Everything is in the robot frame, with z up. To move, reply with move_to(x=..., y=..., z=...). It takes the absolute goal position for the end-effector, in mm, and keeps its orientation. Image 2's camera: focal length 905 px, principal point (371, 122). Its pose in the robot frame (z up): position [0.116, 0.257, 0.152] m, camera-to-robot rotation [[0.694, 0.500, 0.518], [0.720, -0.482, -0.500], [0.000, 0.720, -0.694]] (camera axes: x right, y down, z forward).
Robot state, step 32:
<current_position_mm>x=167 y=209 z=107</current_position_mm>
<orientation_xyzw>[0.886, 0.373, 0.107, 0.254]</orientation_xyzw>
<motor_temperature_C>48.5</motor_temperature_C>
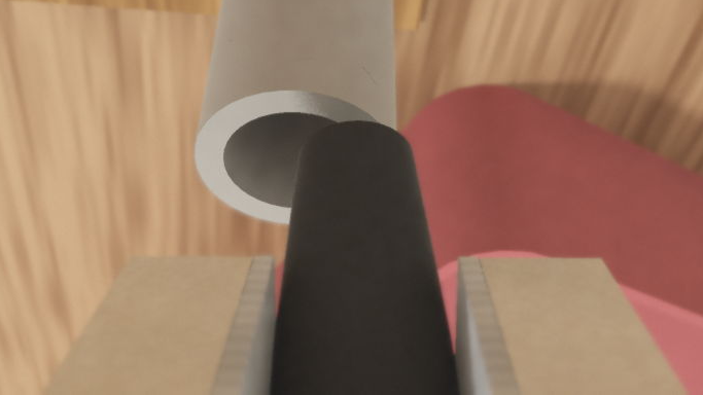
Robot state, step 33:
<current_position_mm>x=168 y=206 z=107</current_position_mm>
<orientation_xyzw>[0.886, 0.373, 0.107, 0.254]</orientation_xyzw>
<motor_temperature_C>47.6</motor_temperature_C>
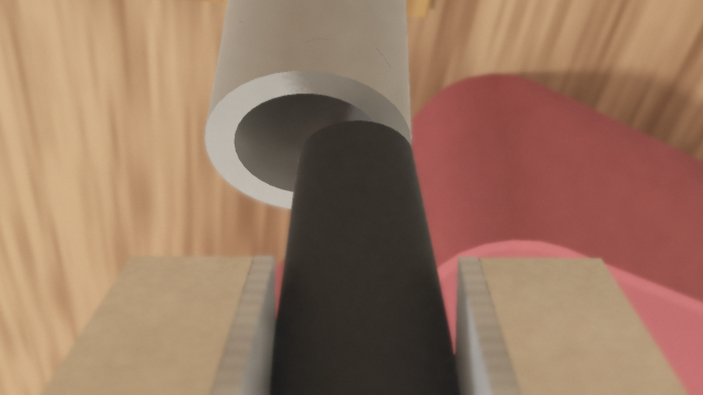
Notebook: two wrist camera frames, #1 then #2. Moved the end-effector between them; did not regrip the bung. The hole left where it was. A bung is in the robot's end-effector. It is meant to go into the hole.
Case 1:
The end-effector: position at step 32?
x=167 y=209 z=107
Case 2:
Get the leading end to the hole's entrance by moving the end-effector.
move_to(x=167, y=200, z=102)
